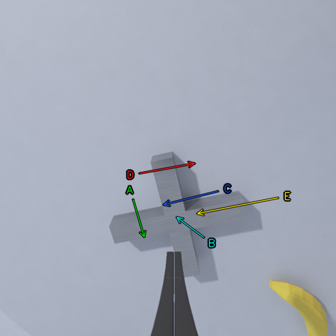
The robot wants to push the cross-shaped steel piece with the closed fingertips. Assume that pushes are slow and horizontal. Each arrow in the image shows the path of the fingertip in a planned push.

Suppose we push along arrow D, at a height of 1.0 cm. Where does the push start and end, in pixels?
From (139, 173) to (194, 163)

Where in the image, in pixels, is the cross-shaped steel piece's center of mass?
(176, 217)

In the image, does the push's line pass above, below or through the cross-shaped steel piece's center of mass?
Above it

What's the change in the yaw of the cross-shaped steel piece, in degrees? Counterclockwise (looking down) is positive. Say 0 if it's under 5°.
-30
